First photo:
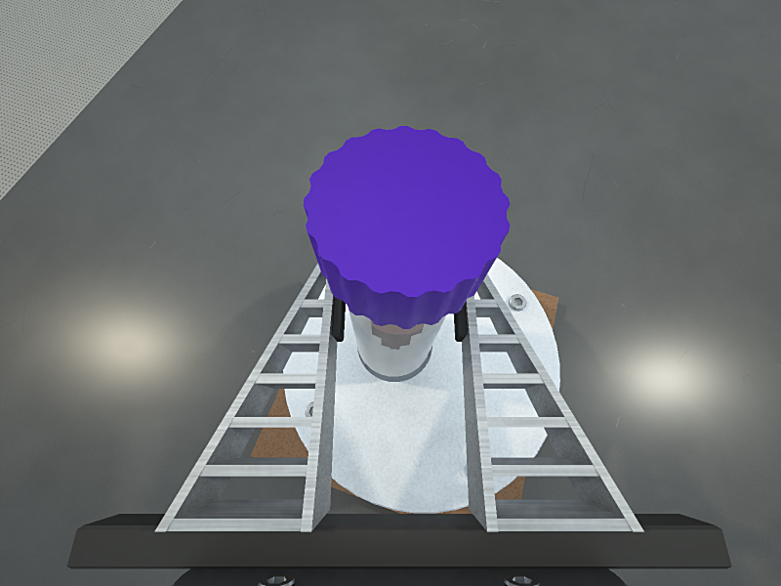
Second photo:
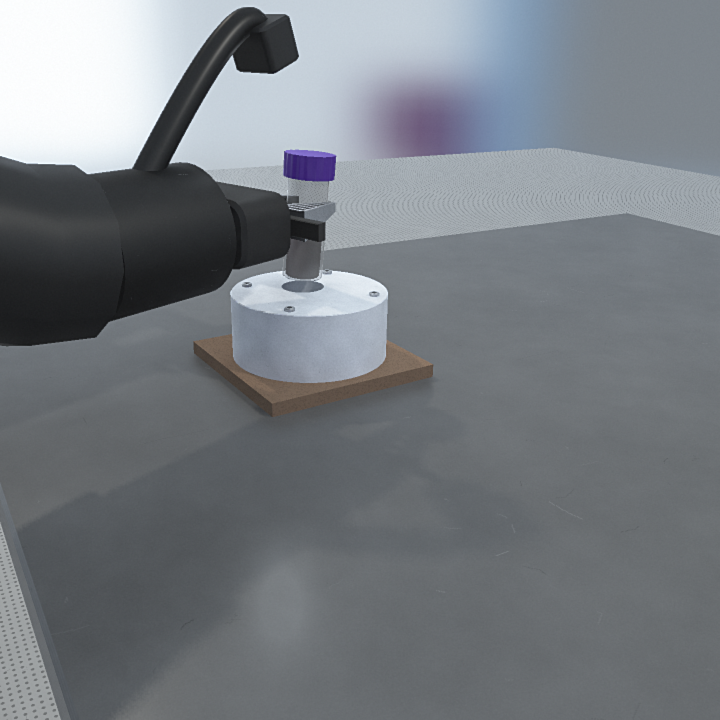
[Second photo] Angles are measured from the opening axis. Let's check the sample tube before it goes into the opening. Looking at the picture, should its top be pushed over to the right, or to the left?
Left

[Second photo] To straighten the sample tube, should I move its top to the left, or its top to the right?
Top to the left

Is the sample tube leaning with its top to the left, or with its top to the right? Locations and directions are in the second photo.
Top to the right
